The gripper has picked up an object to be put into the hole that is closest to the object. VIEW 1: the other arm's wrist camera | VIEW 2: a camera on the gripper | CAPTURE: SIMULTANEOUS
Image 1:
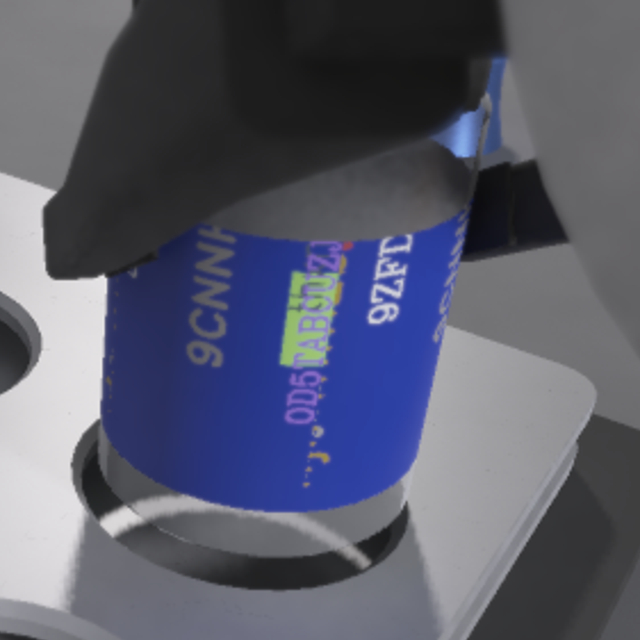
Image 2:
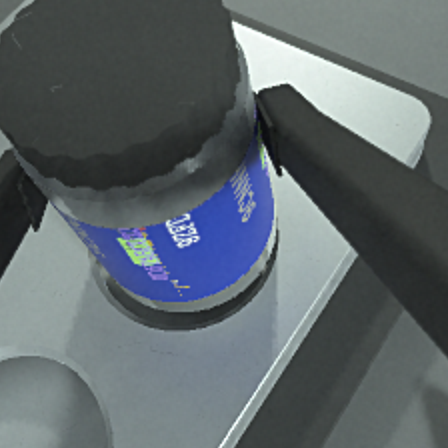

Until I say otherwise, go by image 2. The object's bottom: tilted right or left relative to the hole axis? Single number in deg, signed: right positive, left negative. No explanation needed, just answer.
2
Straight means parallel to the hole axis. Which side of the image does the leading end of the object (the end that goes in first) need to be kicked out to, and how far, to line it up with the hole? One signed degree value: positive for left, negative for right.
2°
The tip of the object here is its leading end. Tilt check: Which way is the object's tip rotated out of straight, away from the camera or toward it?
The tip is rotated 2° toward the camera.
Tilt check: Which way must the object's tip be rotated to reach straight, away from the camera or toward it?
The tip must be rotated 2° away from the camera.
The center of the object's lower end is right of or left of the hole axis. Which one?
Right
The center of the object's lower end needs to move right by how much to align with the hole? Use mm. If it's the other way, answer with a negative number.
-2.7
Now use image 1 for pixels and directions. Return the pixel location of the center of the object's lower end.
(251, 468)
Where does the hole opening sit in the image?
(238, 480)
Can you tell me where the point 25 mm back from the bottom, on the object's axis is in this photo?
(267, 346)
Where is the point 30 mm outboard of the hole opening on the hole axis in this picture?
(266, 333)
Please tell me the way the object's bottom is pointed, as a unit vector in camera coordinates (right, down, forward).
[-0.02, 0.82, 0.57]
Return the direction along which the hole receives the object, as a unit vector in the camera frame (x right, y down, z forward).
[-0.07, 0.82, 0.57]
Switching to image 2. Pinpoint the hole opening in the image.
(180, 233)
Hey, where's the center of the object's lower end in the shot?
(187, 226)
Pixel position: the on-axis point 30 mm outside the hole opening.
(162, 188)
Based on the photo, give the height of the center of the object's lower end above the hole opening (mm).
1.4
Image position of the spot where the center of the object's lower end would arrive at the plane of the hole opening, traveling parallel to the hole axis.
(188, 228)
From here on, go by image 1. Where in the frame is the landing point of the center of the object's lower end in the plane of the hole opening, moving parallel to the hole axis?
(250, 475)
